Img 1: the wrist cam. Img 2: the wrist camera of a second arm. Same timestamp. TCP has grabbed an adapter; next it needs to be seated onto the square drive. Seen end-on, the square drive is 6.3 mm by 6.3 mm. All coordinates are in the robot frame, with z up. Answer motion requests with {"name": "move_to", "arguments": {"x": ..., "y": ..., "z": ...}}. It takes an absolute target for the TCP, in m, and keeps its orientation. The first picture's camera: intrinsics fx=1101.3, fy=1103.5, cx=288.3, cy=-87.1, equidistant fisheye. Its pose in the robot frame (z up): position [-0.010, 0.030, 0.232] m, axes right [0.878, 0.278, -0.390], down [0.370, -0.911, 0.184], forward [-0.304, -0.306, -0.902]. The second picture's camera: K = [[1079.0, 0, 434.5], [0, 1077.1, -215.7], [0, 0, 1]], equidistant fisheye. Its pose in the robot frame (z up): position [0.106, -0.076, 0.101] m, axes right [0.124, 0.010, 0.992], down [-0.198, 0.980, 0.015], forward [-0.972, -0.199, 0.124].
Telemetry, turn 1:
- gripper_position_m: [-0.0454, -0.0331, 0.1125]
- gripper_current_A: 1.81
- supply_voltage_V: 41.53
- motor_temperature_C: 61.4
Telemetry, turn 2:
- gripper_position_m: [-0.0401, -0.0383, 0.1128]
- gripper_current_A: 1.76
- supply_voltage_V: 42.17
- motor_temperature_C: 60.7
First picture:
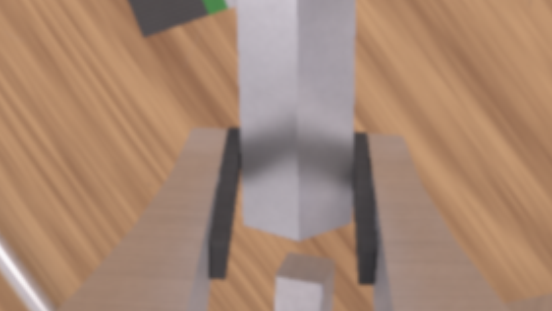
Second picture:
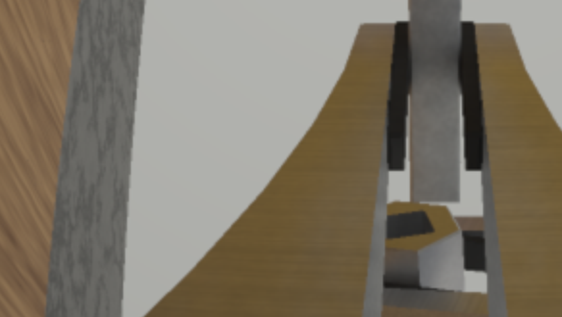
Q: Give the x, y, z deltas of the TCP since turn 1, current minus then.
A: [0.0053, -0.0052, 0.0003]
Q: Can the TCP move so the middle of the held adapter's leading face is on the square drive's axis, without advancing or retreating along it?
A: {"name": "move_to", "arguments": {"x": -0.0373, "y": -0.0376, "z": 0.1164}}
